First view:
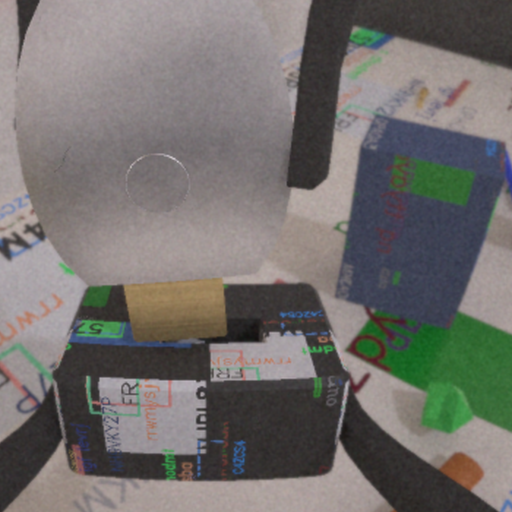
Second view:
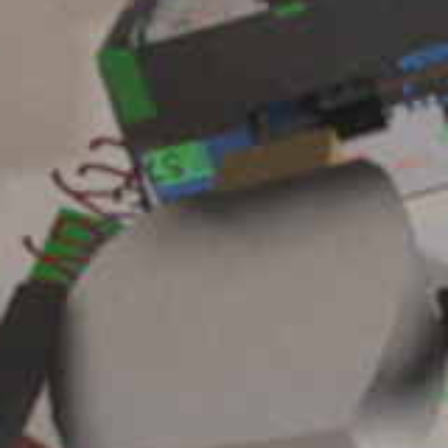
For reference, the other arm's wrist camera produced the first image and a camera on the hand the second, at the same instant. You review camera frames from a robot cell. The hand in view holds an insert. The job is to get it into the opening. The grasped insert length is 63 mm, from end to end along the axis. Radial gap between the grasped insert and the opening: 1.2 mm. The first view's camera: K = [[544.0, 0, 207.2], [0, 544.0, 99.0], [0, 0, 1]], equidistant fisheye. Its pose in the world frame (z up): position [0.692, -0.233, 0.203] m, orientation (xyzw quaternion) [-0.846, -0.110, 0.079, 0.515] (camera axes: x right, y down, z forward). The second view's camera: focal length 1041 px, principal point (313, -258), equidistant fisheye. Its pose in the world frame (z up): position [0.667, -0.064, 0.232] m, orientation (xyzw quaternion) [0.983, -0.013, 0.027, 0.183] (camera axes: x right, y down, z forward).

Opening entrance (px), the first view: (212, 329)
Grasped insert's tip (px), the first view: (180, 329)
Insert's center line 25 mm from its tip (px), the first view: (165, 211)
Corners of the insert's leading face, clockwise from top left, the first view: (139, 321), (223, 315), (225, 336), (136, 342)
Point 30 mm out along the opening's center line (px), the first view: (214, 186)
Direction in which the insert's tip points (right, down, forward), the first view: [0.08, 0.97, 0.23]
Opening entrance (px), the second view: (317, 120)
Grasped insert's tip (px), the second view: (284, 159)
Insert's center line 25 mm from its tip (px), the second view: (265, 261)
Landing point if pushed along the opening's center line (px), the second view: (285, 152)
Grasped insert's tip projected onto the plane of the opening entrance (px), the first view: (181, 339)
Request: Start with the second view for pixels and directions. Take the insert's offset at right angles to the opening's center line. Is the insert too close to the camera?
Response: No.
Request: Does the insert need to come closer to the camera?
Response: Yes.
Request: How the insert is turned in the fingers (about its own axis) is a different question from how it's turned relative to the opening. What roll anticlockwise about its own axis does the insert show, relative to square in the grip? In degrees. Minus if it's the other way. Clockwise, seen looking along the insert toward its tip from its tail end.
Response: 21
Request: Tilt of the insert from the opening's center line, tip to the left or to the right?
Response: Right
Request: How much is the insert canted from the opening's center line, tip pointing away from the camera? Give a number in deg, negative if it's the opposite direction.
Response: -5
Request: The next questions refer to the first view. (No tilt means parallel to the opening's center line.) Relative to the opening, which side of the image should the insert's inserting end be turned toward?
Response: Left
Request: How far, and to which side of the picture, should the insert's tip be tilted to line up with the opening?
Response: 5° to the left
